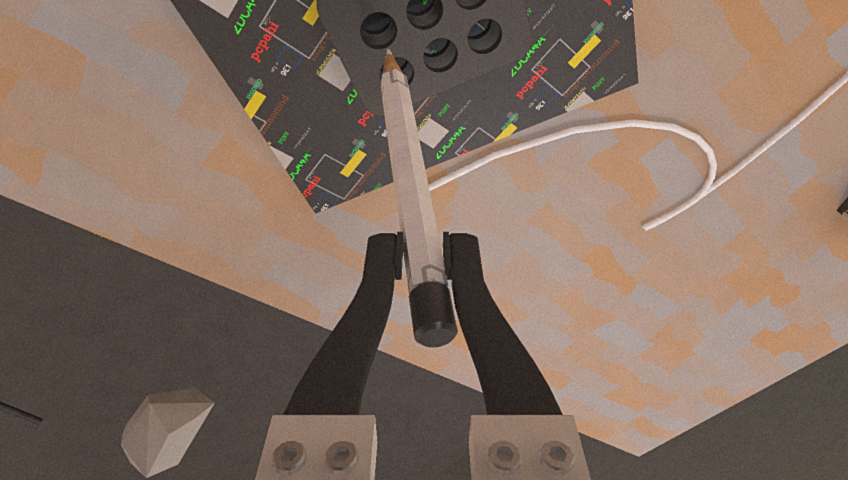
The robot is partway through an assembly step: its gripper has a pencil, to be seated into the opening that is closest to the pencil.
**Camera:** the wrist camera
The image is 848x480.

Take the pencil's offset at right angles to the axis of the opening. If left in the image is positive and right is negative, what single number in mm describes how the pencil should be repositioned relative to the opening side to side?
+1.3 mm
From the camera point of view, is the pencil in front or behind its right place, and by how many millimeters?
Behind, 5.6 mm
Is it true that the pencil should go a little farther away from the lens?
No
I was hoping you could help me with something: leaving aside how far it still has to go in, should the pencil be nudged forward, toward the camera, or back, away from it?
forward
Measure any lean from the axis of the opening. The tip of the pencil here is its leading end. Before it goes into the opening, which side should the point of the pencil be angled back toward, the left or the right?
It should be angled back toward the left.
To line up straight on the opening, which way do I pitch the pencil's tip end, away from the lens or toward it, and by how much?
Away from the lens, 5°
